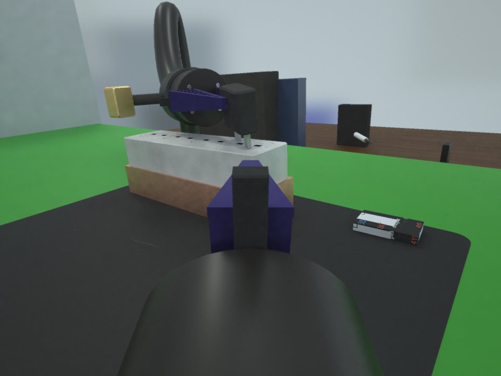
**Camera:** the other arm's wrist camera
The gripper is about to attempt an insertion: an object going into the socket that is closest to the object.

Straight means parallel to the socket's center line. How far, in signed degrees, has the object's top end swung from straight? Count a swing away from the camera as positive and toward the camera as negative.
-9°

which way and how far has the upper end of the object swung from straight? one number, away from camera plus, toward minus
-9°

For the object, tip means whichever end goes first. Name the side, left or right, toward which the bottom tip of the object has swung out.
right

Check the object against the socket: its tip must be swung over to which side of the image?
Left

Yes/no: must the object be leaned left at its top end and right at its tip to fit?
no

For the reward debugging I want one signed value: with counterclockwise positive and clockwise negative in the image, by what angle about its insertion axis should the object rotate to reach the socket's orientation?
26°

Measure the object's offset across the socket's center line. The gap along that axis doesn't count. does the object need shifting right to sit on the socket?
yes
